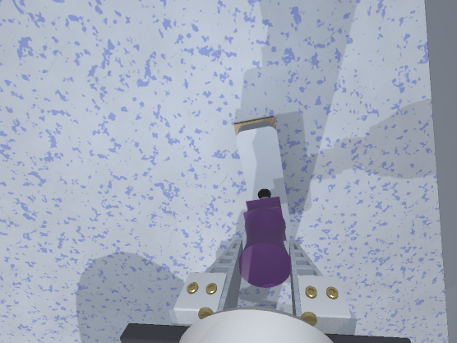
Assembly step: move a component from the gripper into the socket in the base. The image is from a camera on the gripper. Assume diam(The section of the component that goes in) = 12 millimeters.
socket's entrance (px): (264, 194)
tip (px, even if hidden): (265, 202)
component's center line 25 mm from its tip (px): (265, 218)
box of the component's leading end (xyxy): [258, 196, 272, 208]
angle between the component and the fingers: 5.4°
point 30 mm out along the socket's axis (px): (266, 213)
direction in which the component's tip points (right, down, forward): [0.04, -0.27, 0.96]
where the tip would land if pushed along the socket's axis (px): (264, 196)
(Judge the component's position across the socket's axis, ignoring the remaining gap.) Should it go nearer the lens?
Yes
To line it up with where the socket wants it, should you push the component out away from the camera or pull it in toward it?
Pull in
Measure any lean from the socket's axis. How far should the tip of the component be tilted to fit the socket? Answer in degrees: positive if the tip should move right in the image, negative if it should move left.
-3.7°
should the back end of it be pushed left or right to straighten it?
right
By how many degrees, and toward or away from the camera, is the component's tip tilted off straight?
5.2 degrees, away from the camera.
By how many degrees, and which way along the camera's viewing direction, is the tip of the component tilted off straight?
5.2° away from the camera
